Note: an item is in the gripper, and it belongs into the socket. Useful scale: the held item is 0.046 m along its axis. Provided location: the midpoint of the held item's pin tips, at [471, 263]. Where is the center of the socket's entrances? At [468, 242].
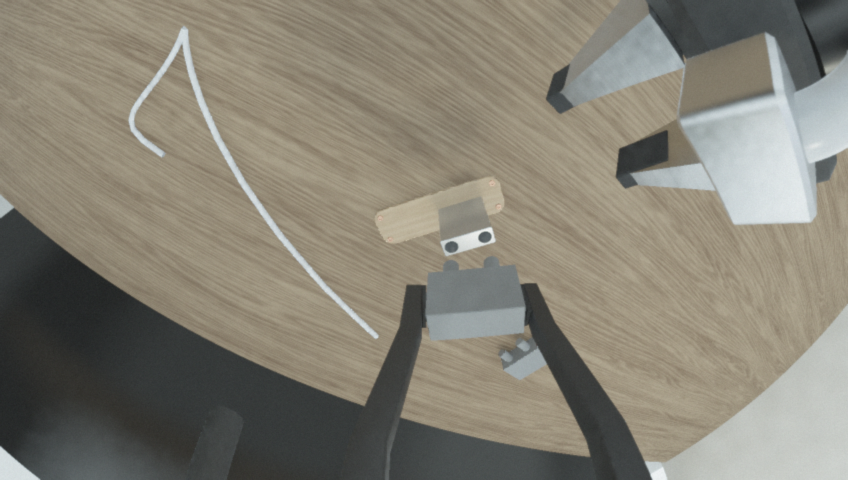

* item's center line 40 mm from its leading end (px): [475, 315]
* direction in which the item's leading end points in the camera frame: [0.05, -0.55, 0.83]
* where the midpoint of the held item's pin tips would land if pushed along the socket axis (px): [465, 233]
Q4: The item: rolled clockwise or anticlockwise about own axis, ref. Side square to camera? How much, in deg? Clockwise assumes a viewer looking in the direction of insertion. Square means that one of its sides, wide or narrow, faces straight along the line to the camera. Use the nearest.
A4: 0 degrees
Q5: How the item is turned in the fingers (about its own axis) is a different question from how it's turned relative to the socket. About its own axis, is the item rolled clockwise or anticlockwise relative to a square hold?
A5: anticlockwise
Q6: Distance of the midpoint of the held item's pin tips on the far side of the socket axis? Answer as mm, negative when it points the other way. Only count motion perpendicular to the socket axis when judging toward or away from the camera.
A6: -7
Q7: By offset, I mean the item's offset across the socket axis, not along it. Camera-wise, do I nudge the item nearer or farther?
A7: farther
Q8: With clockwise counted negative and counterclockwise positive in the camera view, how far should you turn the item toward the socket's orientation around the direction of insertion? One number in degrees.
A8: +11°
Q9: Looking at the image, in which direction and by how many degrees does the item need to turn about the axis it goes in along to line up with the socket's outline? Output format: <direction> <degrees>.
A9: counterclockwise 11
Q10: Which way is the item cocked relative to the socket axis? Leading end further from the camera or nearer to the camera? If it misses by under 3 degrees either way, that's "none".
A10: none
